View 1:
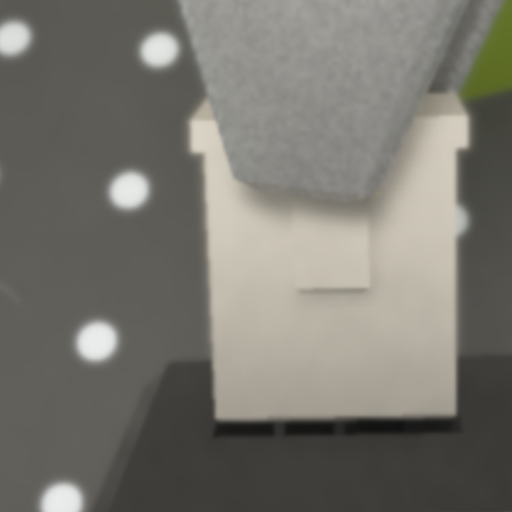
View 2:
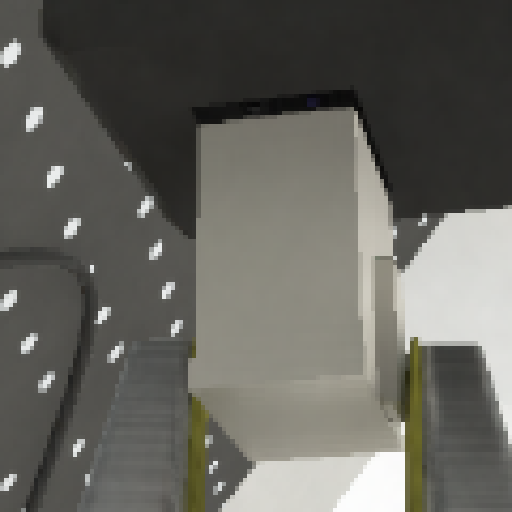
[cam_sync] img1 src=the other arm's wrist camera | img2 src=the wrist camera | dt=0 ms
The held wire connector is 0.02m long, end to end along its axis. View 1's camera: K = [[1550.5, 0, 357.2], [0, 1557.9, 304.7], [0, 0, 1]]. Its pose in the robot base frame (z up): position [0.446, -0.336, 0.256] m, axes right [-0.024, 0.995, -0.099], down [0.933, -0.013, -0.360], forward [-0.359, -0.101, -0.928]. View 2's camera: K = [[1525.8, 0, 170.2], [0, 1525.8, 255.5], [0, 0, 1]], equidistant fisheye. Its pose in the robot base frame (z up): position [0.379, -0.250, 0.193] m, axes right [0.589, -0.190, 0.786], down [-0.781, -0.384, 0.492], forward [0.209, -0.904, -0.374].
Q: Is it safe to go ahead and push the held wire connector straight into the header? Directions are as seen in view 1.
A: Yes. It's lined up and straight, so slide it straight in.
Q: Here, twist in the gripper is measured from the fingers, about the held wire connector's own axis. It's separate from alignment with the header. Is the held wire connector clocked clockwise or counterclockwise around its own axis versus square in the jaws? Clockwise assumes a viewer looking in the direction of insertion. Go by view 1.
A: Counterclockwise
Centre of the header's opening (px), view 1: (338, 407)
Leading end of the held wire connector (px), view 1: (336, 394)
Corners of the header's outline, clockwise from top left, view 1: (226, 383), (451, 379), (462, 433), (212, 437)
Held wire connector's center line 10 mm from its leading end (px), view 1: (333, 251)
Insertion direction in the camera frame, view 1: [0.02, 0.97, 0.25]
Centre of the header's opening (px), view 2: (296, 152)
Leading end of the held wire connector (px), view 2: (299, 163)
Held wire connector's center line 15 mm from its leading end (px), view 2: (302, 357)
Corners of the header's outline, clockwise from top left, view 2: (189, 108), (354, 87), (392, 192), (246, 207)
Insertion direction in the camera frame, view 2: [0.02, -0.91, 0.41]
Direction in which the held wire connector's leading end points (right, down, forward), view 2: [0.02, -0.91, 0.41]
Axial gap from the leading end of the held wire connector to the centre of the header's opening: 1 mm
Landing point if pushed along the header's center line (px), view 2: (299, 152)
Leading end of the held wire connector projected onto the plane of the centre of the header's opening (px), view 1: (336, 407)
